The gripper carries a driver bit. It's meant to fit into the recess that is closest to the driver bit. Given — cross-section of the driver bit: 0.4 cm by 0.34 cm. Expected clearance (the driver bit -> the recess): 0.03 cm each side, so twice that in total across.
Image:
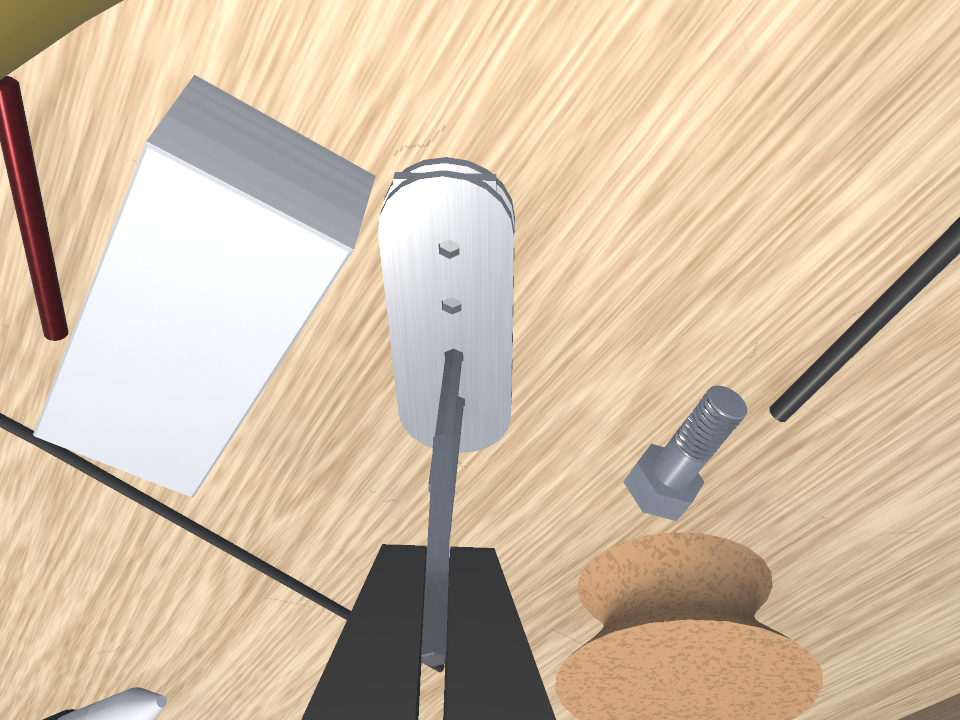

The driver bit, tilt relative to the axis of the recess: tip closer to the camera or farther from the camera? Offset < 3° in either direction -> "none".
none
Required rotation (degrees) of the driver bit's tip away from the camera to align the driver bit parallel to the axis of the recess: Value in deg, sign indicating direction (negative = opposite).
-1
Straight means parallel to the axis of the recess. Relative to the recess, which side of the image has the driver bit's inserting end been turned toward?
Left
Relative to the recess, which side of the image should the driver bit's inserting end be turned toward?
Right
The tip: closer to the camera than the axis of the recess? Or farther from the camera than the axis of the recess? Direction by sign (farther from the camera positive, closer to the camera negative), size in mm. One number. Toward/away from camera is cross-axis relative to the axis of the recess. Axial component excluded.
2
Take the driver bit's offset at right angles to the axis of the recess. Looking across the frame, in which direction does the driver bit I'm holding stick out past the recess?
To the right.
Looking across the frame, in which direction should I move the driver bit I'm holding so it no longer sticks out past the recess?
To the left.
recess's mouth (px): (451,305)
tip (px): (442,440)
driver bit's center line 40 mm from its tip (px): (433,653)
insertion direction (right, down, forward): [0.06, -0.68, 0.73]
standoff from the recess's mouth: 35 mm
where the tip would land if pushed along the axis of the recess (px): (458,313)
